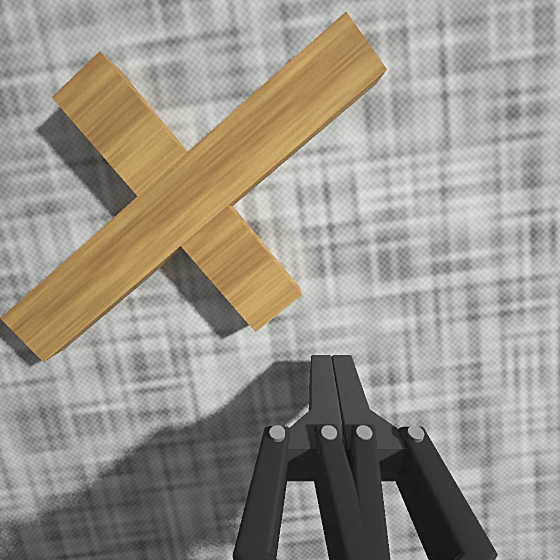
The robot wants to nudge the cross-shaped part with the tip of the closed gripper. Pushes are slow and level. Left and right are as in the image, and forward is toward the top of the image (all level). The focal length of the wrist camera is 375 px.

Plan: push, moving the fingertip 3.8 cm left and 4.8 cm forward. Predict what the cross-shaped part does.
It slides along with almost no turn.

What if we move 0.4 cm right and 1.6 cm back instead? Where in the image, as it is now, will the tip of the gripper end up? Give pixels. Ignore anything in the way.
(338, 409)
